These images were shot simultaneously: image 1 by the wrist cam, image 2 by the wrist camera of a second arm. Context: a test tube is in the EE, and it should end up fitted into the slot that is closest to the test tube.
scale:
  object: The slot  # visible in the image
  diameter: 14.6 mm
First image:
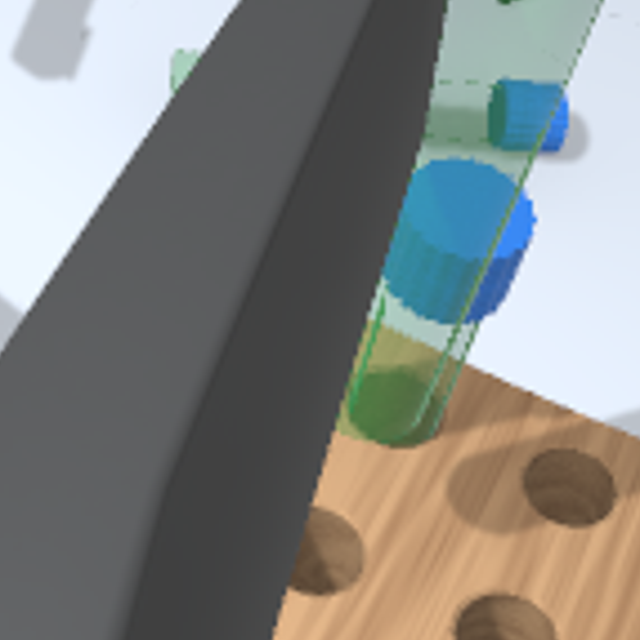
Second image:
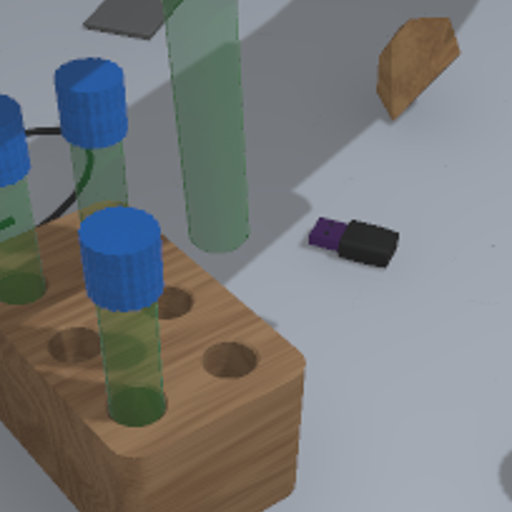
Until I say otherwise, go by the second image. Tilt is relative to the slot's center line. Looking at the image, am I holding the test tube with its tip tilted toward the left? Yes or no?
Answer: No
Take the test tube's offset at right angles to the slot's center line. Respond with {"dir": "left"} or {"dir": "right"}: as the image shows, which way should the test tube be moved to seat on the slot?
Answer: {"dir": "right"}
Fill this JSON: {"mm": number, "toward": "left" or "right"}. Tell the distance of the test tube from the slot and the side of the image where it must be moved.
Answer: {"mm": 2.3, "toward": "right"}
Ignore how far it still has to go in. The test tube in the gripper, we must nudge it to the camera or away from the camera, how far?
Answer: Away from the camera, 2.3 mm.
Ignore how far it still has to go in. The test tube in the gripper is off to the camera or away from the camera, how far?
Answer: To the camera, 2.3 mm.
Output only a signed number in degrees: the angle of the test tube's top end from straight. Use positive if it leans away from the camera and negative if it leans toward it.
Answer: -2
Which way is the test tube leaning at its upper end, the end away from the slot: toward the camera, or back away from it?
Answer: Toward the camera
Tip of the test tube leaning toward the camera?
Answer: No
